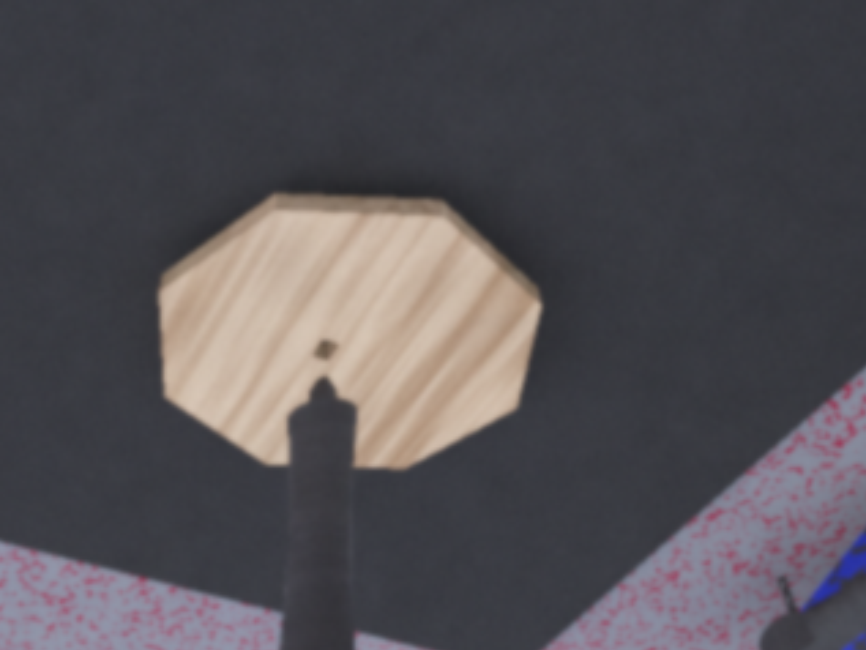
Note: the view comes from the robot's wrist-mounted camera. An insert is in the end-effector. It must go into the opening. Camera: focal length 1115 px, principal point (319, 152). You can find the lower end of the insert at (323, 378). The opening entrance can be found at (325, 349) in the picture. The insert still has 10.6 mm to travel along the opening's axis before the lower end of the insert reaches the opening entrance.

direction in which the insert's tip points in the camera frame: [0.02, -0.70, 0.71]

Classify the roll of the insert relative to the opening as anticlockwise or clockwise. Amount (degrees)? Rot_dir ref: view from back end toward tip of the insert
Hard to tell from this view: somewhere between 56.0 deg clockwise and 19.0 deg clockwise. A closer look or another angle would help.

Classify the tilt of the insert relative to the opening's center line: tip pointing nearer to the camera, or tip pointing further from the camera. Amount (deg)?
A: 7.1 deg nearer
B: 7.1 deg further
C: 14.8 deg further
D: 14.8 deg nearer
A

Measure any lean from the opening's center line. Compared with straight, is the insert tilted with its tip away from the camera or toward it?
It's tilted with its tip toward the camera.
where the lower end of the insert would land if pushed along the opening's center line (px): (323, 320)

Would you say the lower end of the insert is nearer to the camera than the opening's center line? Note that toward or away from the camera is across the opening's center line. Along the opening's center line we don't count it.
yes

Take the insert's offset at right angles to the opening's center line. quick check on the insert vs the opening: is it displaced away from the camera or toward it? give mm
toward the camera, 6.1 mm
